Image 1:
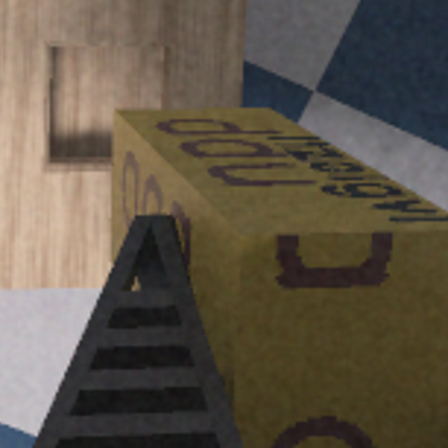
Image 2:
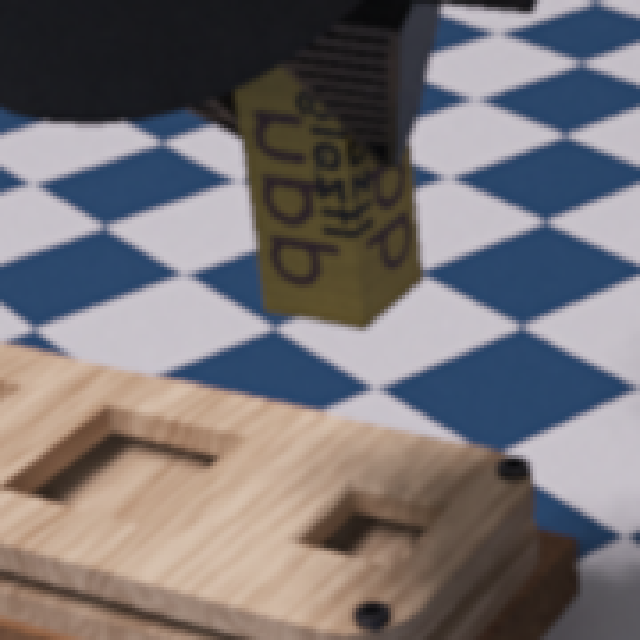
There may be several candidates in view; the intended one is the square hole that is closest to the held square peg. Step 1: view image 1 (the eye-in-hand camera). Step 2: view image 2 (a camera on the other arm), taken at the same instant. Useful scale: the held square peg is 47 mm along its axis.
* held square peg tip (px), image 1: (188, 184)
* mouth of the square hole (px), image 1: (110, 107)
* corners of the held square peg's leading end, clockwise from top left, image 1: (113, 109), (268, 107), (259, 255), (109, 259)
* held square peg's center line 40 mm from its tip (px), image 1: (316, 309)
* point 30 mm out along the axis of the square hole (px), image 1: (157, 152)
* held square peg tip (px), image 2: (345, 296)
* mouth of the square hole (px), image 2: (370, 521)
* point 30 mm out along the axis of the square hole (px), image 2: (352, 364)
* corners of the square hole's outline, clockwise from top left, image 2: (292, 538), (352, 483), (446, 505), (389, 563)
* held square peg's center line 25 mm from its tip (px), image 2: (328, 148)
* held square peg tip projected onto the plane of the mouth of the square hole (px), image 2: (371, 524)
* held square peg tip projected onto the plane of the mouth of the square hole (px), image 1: (114, 112)
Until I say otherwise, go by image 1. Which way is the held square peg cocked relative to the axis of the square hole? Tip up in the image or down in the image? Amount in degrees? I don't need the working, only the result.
0°
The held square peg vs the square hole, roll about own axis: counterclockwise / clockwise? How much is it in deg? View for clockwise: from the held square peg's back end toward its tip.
counterclockwise, 1°
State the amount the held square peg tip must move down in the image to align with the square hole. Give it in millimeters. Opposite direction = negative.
-0.7
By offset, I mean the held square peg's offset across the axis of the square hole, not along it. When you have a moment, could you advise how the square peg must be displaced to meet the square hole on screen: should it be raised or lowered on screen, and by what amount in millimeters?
Raised, 0.7 mm
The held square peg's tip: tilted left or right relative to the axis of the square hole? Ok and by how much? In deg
0°
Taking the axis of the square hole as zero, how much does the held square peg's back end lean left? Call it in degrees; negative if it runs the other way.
0
